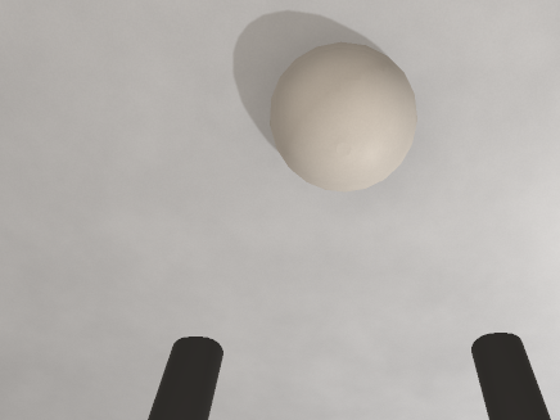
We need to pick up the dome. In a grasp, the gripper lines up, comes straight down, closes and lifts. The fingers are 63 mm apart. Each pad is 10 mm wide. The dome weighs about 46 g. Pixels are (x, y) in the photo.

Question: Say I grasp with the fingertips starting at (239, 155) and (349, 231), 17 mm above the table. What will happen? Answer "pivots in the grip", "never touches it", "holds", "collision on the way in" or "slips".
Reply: never touches it
